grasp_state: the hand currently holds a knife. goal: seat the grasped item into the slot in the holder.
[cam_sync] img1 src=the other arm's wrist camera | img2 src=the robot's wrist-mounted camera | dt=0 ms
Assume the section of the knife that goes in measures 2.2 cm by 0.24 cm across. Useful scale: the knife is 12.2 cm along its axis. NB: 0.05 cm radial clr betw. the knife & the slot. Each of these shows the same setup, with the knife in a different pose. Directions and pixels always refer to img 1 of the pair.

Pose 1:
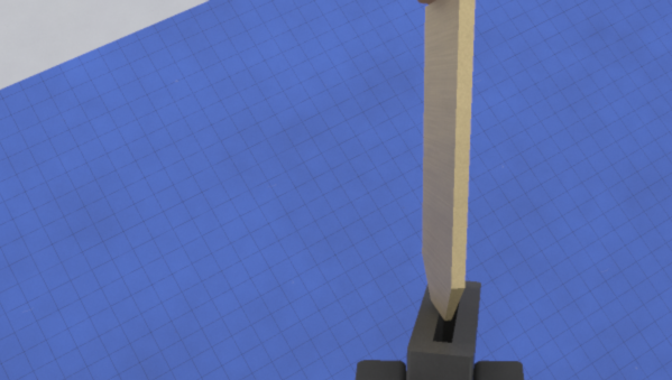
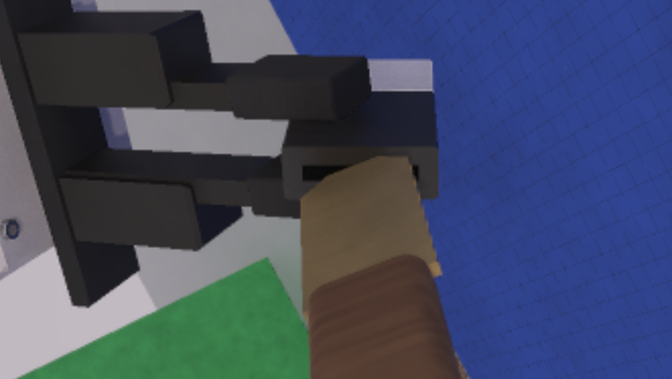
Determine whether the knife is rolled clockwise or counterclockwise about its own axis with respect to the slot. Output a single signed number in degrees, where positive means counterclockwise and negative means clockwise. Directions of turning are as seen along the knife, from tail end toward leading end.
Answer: 20.4

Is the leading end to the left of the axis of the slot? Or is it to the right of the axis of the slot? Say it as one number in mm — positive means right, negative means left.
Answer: -1.6

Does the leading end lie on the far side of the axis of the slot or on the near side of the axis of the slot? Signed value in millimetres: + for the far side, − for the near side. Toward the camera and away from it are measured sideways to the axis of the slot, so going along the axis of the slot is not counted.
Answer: -1.2

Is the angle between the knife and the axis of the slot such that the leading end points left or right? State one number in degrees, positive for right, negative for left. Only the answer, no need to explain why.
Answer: 1.8

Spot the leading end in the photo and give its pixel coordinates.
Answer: [440, 309]

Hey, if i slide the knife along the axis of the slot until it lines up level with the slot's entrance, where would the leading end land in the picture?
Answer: [440, 314]

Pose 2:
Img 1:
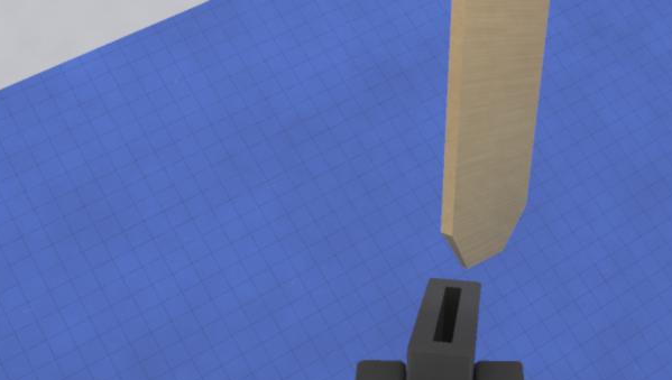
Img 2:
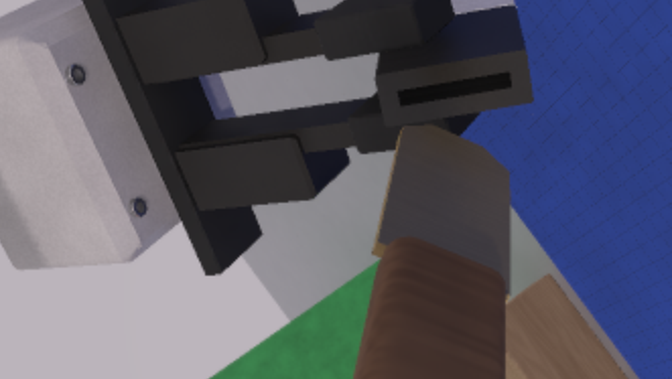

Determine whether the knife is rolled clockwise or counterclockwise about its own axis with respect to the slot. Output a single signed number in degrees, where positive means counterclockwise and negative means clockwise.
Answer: -33.8

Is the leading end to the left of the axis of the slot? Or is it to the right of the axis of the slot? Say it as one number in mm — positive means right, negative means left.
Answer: 5.7

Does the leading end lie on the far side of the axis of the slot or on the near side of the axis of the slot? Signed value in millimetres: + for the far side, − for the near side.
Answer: -1.0

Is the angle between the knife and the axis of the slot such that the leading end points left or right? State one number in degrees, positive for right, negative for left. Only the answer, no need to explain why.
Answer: 0.2

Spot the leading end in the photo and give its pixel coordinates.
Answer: [483, 258]

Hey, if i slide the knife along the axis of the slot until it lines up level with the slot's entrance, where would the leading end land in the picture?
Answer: [478, 316]
